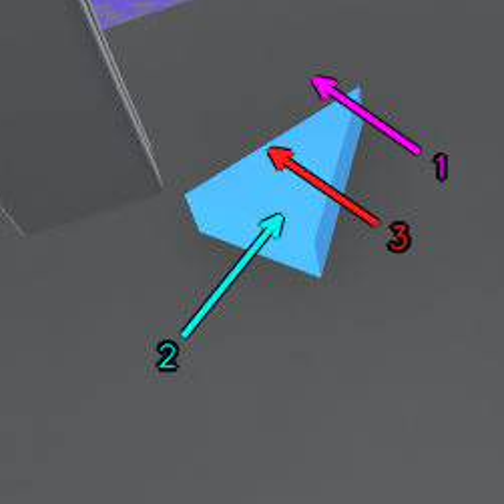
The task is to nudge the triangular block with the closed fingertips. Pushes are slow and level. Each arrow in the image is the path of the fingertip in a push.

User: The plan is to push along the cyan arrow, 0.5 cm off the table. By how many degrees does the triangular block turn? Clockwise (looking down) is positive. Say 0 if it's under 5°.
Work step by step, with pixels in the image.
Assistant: The push goes from [184, 335] to [279, 217].
In the image, it goes mostly up.
The center of mass is at [294, 186]. Projected to the push's height, it's at [296, 194].
The push's line passes through the center of mass.
Pushing up, through the center of mass, slides it with almost no turn.
Answer: 0
